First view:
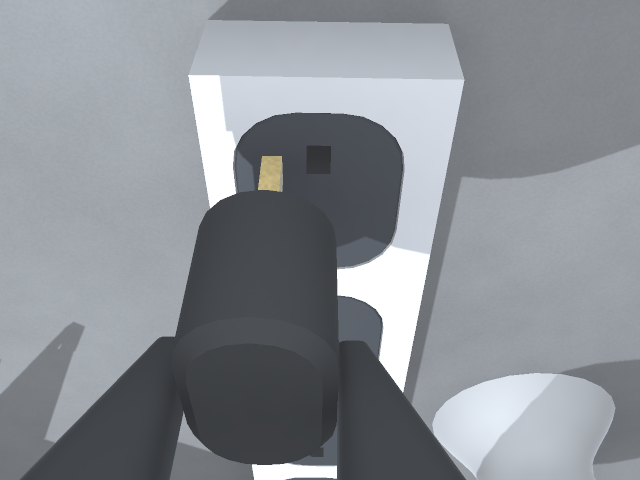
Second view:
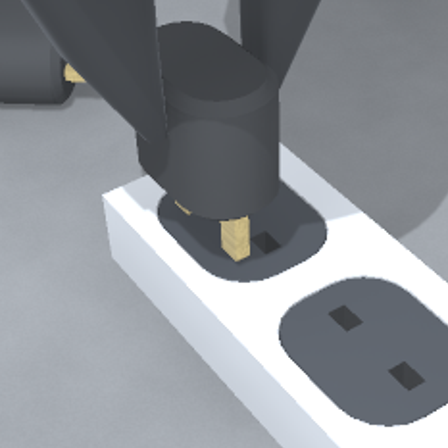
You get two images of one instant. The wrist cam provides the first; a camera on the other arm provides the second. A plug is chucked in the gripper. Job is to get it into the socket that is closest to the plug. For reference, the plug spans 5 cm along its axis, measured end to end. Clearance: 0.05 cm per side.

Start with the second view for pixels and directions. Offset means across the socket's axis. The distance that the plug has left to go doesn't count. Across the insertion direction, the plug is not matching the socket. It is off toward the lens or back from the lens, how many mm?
Toward the lens, 5.5 mm.
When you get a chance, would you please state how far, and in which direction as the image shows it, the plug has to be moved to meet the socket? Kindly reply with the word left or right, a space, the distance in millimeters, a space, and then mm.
right 7.6 mm
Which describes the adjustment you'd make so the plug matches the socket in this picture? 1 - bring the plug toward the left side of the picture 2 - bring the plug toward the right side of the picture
2
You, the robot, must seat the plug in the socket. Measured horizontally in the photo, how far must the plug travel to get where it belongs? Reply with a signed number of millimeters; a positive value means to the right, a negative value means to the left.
+7.6 mm
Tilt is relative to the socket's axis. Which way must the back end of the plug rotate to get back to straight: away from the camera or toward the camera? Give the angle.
Toward the camera, 2°
